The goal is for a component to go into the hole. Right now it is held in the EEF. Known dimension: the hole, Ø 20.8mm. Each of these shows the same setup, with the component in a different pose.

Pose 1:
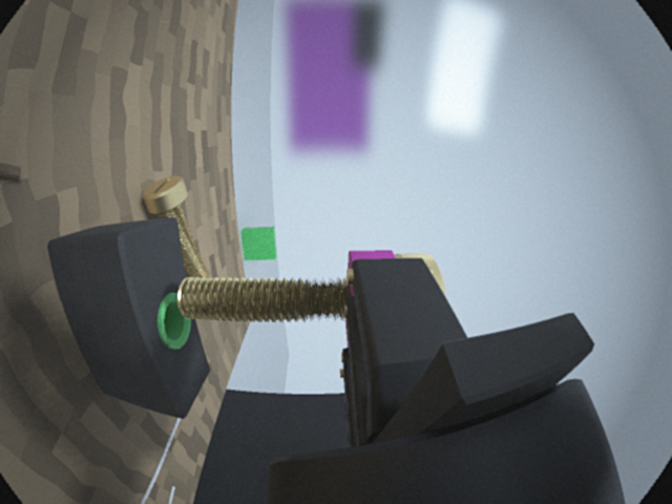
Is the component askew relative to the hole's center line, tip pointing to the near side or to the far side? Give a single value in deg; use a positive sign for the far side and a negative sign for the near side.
0

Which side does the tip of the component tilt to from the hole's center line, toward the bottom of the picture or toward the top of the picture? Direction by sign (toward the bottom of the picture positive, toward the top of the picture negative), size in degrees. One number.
0

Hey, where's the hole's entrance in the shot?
(177, 321)

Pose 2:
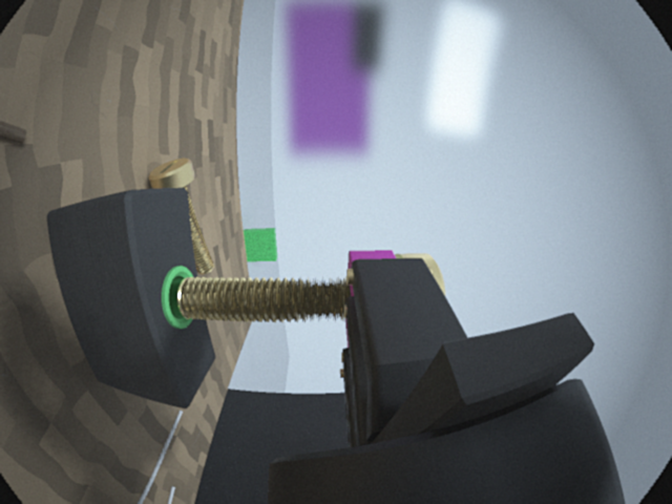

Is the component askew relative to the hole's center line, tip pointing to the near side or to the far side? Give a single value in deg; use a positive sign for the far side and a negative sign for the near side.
0

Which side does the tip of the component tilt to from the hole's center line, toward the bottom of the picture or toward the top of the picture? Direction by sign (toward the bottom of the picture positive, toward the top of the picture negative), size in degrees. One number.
0

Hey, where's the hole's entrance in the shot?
(182, 297)

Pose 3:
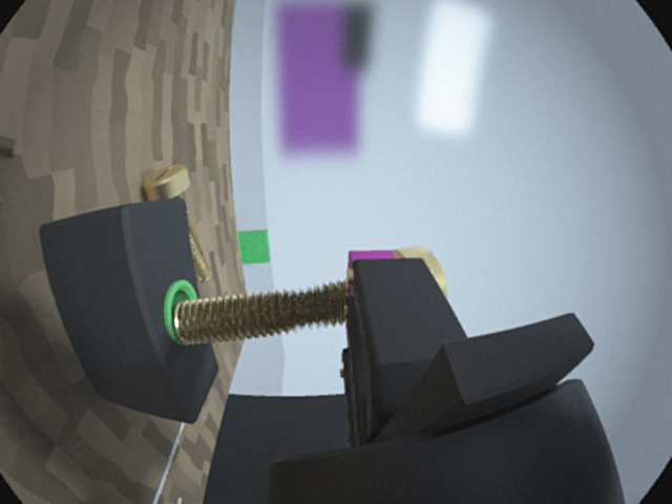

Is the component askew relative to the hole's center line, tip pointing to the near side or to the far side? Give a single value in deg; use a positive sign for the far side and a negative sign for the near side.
-2

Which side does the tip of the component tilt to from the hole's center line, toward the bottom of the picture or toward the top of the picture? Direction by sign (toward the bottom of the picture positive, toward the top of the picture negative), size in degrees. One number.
7

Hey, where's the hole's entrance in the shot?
(185, 312)

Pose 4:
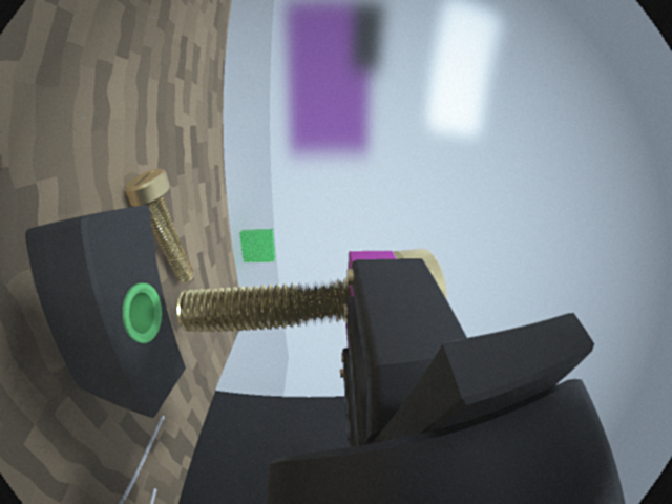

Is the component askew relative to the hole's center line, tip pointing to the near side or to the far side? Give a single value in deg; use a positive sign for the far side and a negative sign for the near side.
-1

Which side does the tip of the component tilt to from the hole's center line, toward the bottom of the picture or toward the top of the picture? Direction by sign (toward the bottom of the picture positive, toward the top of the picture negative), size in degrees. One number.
4

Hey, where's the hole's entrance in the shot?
(145, 313)

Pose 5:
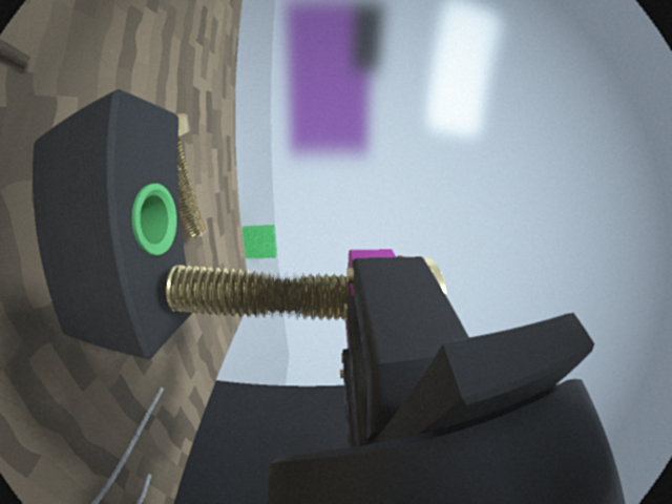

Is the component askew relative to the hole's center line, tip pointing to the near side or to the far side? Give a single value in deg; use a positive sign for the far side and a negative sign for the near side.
-8

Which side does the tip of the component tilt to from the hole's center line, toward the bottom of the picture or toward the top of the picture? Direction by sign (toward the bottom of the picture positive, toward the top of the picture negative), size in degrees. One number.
-4

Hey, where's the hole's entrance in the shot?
(158, 219)

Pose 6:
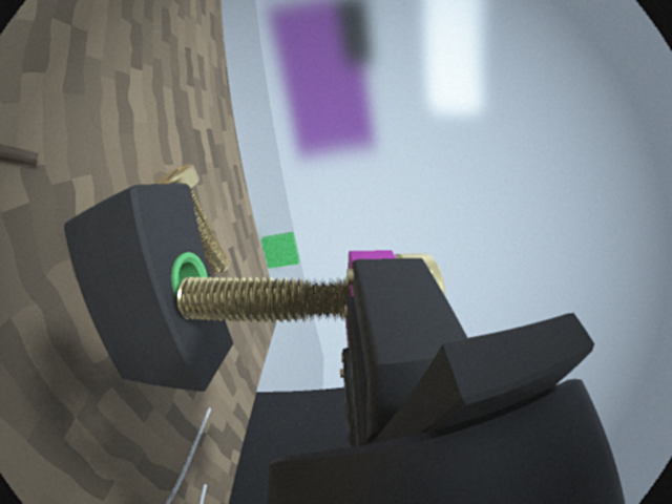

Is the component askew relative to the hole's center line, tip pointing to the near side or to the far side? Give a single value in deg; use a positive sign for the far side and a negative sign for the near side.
-6

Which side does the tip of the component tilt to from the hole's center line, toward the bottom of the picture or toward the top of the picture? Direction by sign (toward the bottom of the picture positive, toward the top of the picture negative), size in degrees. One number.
-7

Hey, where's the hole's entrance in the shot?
(193, 281)

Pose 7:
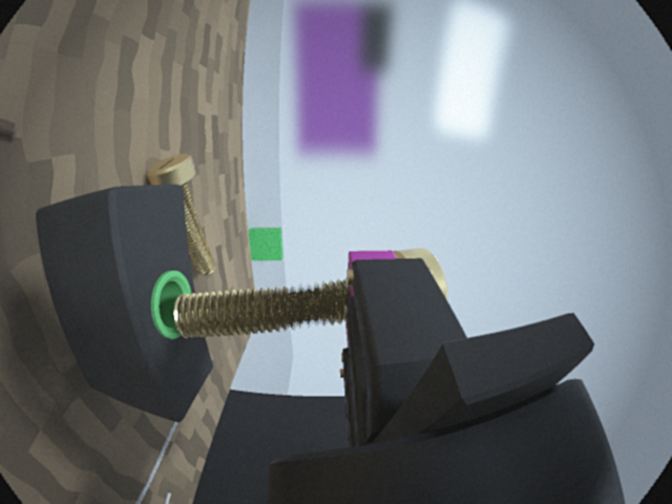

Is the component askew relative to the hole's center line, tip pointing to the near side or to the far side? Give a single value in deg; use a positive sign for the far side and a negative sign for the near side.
-5

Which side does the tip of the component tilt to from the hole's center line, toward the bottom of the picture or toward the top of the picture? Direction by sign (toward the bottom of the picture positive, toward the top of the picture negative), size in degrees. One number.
7

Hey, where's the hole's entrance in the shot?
(175, 304)

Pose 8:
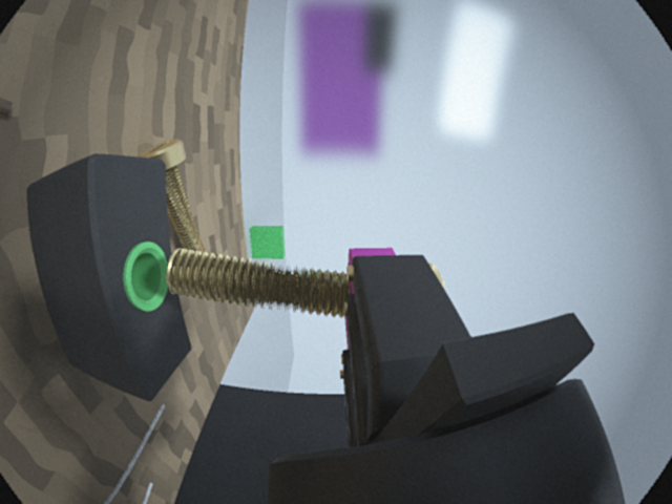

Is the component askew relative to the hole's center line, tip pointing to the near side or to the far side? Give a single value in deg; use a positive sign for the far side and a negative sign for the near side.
-11

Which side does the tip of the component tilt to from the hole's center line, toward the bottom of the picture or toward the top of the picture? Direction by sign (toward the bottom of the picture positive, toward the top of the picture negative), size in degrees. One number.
-6

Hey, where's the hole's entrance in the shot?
(150, 276)
